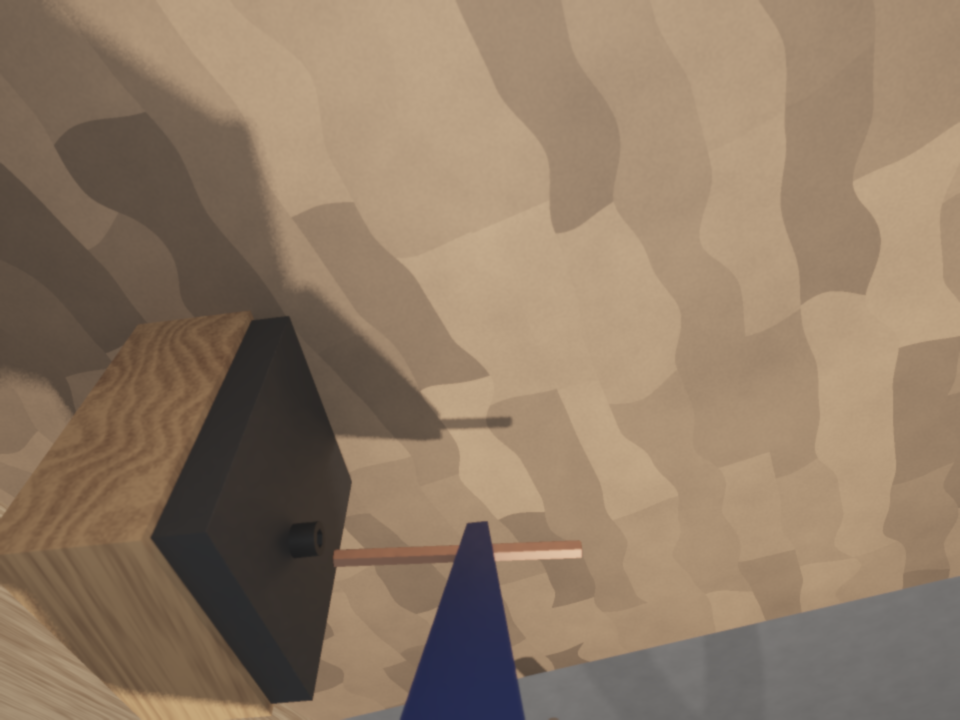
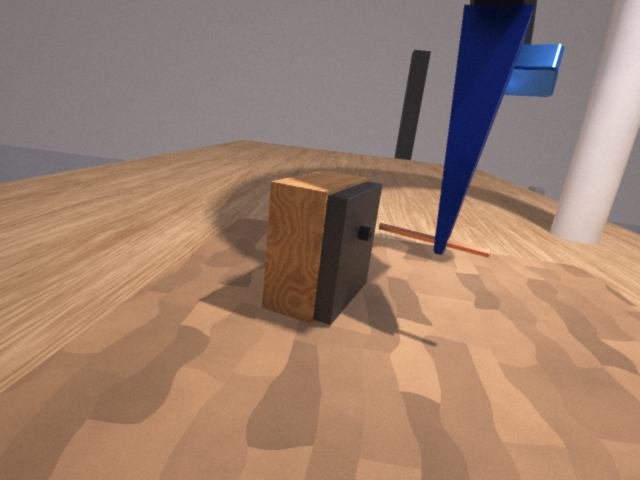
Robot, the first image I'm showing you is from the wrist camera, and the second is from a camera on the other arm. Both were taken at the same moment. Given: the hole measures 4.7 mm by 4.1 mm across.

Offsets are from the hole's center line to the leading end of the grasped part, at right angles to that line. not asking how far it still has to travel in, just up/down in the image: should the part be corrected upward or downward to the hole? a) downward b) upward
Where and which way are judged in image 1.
b
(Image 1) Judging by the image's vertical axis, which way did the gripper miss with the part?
Down
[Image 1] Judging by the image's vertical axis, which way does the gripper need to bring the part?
Up
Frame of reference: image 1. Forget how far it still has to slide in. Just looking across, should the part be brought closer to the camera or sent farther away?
farther away
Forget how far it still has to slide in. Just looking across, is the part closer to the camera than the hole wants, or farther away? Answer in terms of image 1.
closer
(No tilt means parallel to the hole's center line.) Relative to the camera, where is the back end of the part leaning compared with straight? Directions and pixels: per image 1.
Away from the camera
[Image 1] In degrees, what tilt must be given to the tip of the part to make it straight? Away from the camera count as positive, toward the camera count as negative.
+5°
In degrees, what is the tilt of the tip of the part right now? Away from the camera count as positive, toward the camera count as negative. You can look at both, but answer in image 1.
-5°
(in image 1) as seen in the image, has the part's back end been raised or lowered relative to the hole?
it's been lowered.
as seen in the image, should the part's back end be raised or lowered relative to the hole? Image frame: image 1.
it should be raised.
